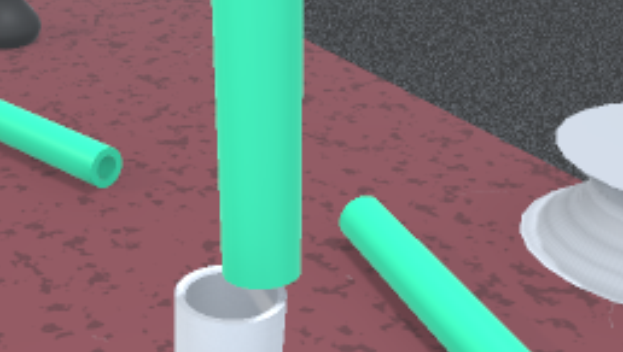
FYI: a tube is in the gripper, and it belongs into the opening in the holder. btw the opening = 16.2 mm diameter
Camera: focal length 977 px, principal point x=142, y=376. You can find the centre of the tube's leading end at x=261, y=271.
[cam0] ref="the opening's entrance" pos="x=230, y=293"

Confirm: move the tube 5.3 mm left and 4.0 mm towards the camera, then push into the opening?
Not yet. Swing the tube's top 4 degrees right and 4 degrees towards the camera, pivoting on its tip. Then make that move, and slide it straight in.

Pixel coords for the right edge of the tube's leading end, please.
x=300, y=270

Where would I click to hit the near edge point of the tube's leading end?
x=260, y=289

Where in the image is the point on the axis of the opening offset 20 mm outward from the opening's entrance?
x=234, y=190

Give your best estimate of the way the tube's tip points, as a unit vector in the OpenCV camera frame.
[0.08, 0.84, 0.53]

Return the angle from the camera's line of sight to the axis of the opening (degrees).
58 degrees

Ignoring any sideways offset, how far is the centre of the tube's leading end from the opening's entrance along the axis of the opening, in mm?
2.3 mm

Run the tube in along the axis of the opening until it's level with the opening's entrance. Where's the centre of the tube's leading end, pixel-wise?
x=260, y=282

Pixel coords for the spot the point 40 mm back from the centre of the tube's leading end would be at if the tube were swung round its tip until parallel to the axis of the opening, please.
x=275, y=48

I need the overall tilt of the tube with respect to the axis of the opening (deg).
6 degrees
